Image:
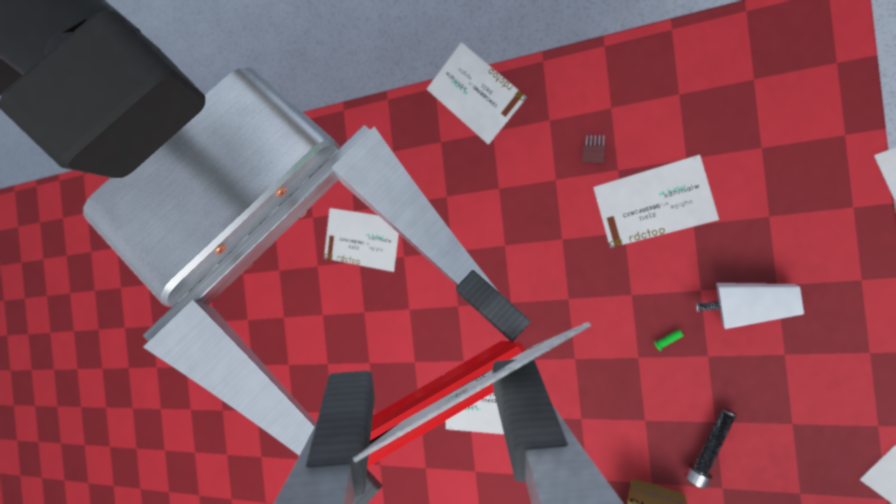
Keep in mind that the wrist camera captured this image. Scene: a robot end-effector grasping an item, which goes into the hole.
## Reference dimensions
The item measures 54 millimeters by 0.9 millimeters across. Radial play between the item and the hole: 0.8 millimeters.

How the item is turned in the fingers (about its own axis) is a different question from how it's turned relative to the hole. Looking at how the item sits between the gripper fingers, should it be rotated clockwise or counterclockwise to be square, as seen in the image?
Clockwise
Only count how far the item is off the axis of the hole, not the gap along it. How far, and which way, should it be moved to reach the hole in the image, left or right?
16 mm left
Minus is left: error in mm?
16 mm
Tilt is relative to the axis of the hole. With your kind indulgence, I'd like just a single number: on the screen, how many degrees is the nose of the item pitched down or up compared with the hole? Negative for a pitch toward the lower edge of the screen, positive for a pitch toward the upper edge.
-4°
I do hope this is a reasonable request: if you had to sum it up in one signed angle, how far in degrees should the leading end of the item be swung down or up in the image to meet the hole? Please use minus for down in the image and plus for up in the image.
+4°
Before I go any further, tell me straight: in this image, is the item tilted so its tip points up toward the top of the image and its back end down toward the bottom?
No
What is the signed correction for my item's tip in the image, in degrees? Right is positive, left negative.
-2°
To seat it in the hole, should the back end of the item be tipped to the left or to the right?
right
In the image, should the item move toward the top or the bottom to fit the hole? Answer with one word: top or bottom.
bottom
